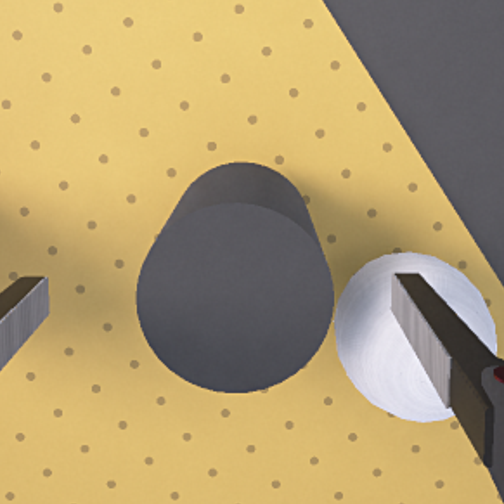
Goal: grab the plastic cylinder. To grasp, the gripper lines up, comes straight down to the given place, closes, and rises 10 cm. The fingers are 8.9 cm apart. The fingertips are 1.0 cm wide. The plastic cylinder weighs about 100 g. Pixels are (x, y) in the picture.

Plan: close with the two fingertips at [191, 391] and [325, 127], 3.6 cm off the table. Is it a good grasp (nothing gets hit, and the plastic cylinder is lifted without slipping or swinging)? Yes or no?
Yes
